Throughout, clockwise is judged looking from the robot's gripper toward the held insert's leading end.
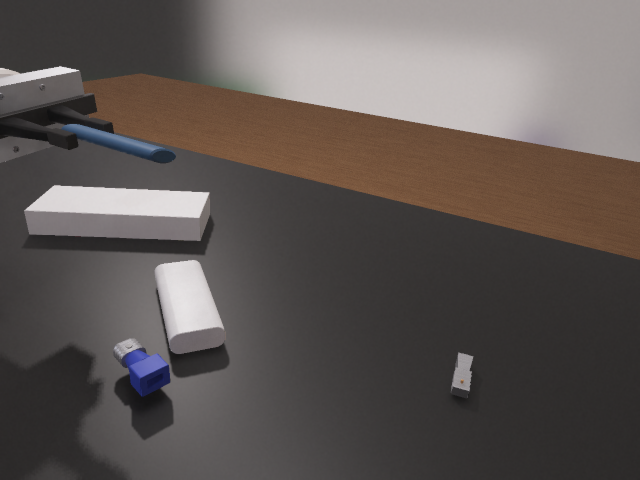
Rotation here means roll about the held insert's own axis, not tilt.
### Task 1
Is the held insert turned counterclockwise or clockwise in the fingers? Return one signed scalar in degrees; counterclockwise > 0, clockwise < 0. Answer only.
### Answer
20

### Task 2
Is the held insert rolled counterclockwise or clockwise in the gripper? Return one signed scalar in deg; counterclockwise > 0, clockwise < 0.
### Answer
20
